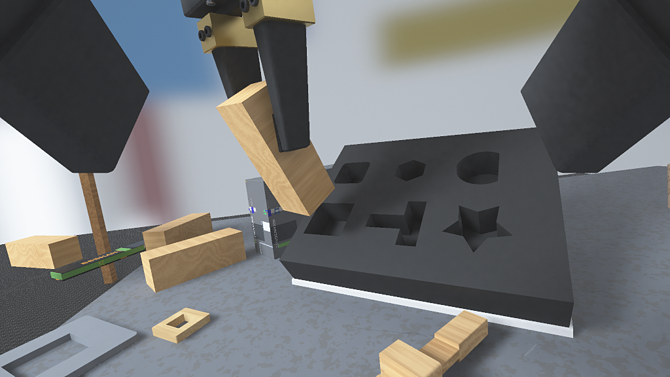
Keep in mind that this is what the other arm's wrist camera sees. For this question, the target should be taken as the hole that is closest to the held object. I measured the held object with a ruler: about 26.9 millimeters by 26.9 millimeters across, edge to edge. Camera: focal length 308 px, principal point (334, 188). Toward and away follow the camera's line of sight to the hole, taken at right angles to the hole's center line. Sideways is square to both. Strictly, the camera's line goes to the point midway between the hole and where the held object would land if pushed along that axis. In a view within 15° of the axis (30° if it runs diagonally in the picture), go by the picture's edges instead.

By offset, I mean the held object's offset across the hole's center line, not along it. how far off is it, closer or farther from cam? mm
closer, 4.6 mm
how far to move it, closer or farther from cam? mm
farther, 4.6 mm
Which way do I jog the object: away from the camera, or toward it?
away
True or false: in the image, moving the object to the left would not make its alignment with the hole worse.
False
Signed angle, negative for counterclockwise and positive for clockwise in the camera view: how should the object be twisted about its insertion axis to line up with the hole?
-13°
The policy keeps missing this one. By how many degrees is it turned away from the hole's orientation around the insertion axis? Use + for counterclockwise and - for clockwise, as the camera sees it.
-13°
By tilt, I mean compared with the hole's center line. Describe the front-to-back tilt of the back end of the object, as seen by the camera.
Leaning away from the camera
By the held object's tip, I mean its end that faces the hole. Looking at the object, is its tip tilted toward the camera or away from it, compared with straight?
toward
